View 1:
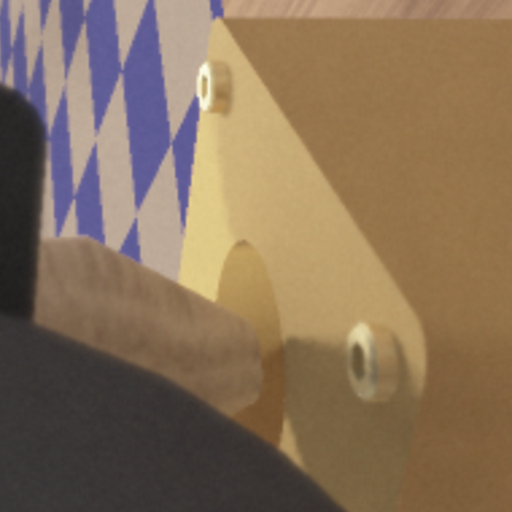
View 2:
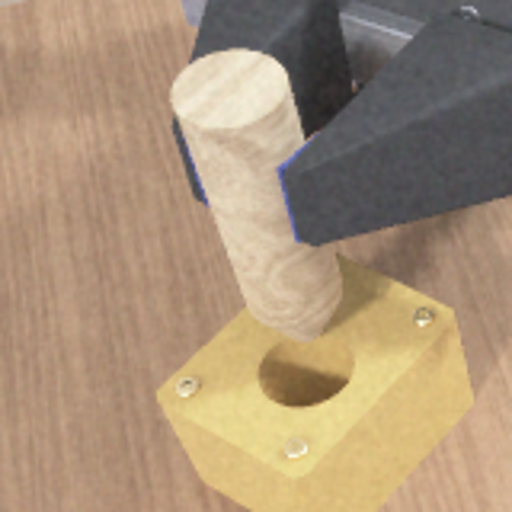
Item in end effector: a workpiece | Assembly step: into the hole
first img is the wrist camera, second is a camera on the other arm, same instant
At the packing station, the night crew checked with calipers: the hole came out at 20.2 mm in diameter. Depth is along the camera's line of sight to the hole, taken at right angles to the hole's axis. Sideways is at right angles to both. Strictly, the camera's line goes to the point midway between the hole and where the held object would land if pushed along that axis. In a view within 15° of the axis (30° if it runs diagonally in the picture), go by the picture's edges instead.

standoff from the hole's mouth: 2.1 mm

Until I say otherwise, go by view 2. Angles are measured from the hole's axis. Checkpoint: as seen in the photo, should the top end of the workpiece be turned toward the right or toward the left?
left

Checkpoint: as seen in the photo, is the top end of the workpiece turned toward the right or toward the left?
right
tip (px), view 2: (306, 330)
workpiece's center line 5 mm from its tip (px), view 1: (183, 360)
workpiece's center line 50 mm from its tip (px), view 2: (246, 141)
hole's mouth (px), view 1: (246, 361)
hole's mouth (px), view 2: (306, 369)
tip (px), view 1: (250, 359)

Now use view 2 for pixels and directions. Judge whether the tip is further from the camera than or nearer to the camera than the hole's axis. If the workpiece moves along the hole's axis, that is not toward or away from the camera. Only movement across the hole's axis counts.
further

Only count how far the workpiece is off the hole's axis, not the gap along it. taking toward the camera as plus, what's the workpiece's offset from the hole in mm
-8.3 mm
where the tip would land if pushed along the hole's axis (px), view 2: (309, 337)
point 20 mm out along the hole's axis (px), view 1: (3, 354)
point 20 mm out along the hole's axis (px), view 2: (280, 301)
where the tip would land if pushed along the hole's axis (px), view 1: (278, 360)

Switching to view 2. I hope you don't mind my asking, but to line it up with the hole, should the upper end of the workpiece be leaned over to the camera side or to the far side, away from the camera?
Far side

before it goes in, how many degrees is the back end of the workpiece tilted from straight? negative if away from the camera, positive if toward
+2°
